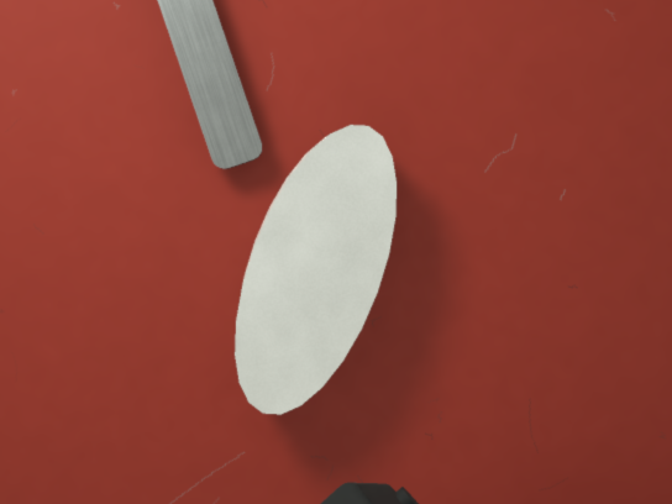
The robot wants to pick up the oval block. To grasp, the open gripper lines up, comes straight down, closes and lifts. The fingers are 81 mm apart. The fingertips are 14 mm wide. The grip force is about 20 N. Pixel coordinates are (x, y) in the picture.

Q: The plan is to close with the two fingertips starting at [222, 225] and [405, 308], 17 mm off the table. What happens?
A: It's held firmly, and lifts cleanly.
